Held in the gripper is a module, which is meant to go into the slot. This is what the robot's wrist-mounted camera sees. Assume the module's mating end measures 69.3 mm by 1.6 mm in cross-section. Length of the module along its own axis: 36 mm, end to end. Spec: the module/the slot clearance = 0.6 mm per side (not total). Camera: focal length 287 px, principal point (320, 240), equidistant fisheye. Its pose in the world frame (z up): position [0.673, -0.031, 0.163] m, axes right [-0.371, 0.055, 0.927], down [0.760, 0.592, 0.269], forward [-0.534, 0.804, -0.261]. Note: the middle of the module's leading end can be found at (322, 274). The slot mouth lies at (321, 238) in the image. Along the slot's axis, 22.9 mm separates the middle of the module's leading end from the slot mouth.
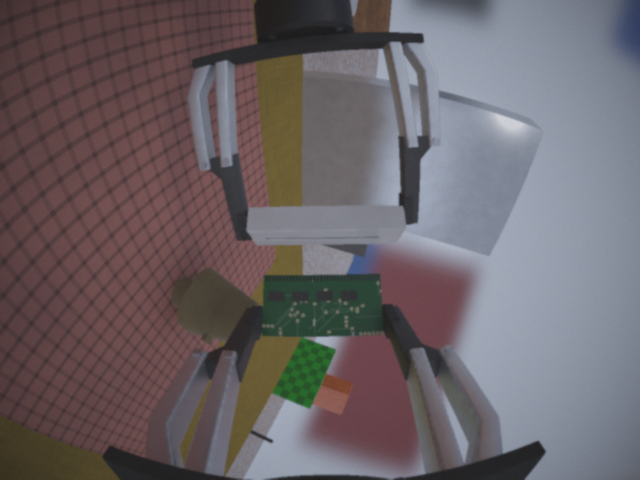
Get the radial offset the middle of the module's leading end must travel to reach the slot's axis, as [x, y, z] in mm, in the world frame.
[0.0, 0.0, 0.0]

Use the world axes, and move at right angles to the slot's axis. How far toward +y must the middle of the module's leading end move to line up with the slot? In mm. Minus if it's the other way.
0

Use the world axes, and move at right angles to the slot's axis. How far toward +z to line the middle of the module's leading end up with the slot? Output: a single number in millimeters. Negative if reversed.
0

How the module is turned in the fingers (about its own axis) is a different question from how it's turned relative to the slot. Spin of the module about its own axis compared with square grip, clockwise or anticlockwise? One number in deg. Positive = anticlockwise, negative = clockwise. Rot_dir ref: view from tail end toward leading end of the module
0

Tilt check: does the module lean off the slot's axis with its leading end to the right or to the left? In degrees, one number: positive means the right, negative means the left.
0

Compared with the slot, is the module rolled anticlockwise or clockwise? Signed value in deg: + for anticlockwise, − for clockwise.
0

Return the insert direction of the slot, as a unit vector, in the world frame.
[-0.89, -0.29, -0.35]

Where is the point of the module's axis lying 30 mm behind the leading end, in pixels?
(322, 325)

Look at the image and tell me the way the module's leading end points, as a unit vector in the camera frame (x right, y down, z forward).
[-0.01, -0.94, 0.33]

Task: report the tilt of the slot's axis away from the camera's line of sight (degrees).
70°

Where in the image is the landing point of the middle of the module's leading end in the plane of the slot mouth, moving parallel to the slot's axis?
(321, 238)

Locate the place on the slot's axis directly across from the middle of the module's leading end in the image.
(322, 274)
